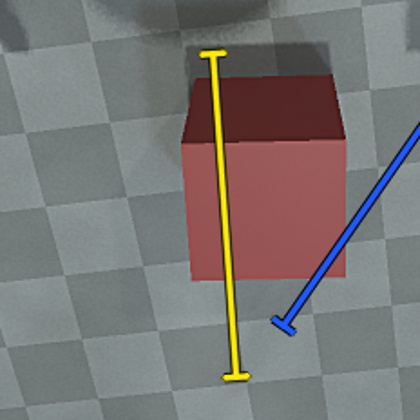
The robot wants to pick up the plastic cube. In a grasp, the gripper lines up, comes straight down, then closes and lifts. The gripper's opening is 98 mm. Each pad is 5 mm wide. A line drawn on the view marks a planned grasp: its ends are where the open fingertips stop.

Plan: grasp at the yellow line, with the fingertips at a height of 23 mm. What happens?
It's held firmly, and lifts cleanly.
